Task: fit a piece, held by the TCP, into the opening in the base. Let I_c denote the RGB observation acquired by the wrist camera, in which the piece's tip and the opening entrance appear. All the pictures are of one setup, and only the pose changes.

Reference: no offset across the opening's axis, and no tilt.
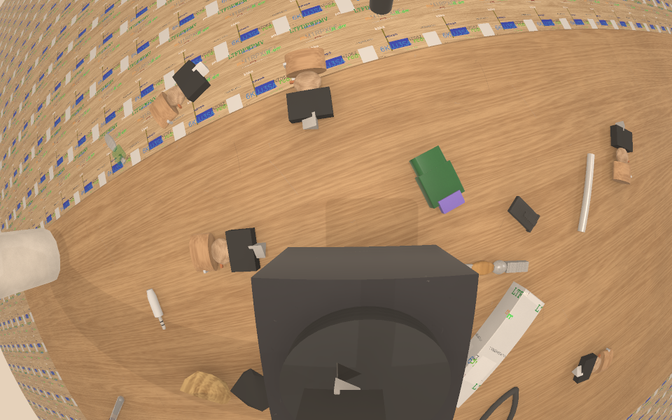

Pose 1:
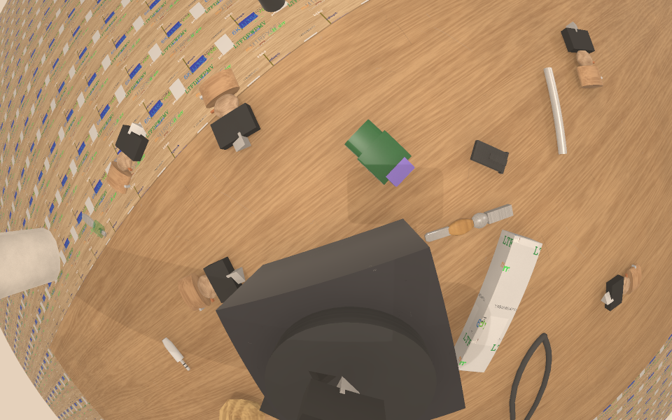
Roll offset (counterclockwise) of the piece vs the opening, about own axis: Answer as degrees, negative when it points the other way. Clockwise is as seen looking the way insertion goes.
-41
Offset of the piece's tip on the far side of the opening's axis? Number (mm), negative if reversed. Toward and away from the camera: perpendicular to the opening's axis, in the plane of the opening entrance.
-5.7

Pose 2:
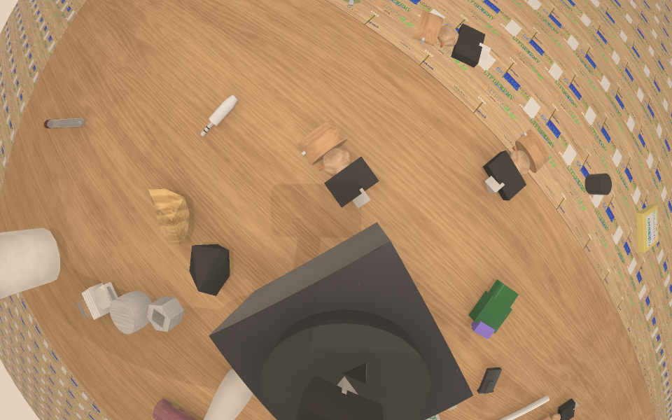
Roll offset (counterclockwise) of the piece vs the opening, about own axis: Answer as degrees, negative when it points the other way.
29
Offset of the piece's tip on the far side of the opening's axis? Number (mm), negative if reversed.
-0.1

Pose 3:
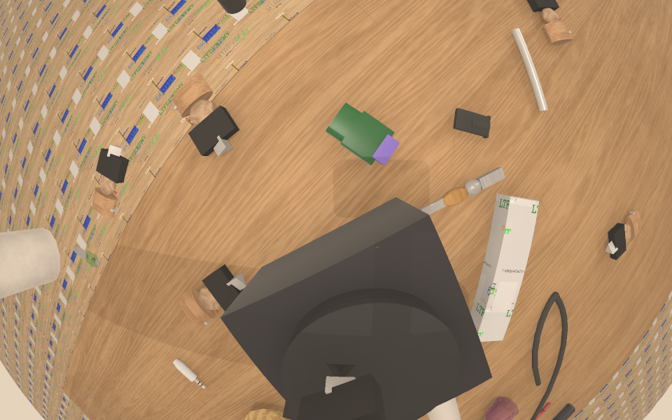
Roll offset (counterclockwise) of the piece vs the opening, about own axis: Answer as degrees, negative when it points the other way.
0
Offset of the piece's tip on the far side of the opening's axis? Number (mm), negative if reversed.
0.0

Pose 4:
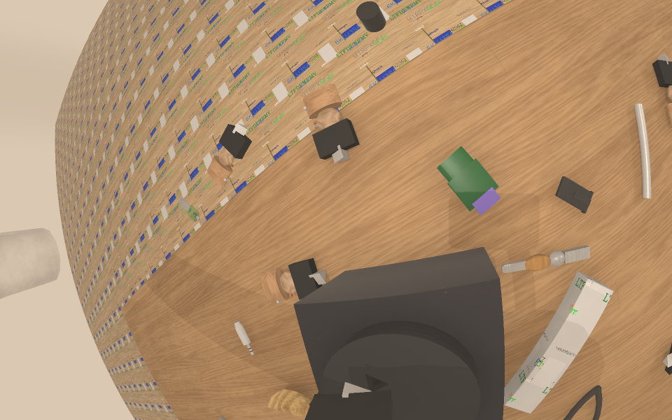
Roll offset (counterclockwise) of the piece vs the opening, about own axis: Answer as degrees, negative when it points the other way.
-4
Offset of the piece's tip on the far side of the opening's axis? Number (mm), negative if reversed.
-8.3

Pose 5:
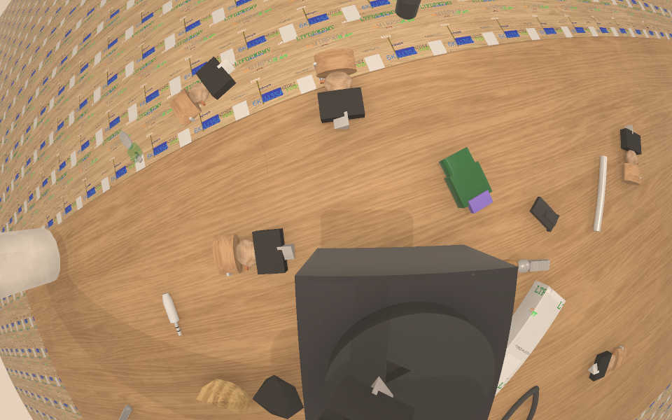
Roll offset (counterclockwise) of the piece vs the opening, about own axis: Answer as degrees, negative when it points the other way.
-26
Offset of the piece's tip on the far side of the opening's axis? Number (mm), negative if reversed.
0.6

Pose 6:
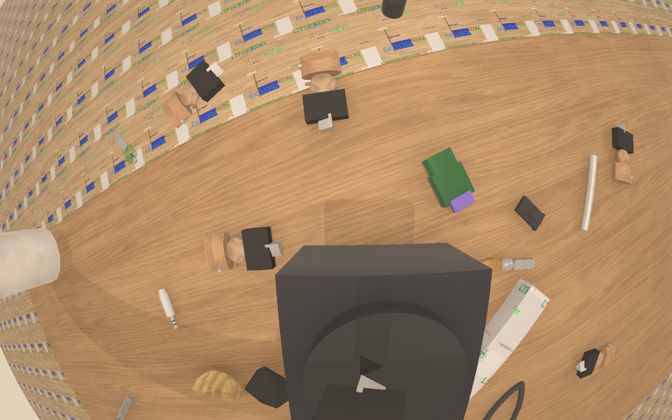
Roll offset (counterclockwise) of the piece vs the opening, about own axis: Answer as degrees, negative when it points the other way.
0
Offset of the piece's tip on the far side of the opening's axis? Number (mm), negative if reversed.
-2.0

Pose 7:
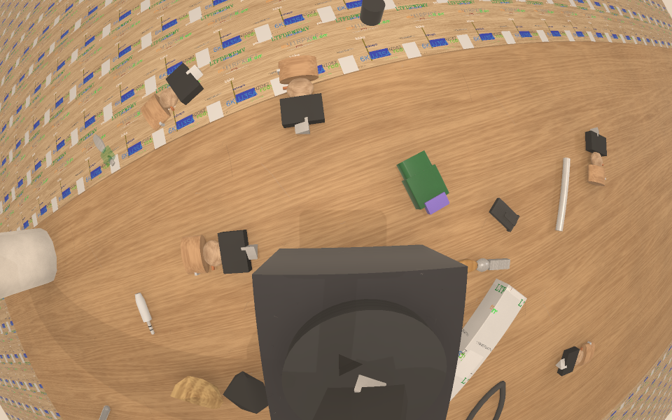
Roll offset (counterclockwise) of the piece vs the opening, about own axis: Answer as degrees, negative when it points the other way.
12
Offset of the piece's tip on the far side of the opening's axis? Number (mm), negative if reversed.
0.0
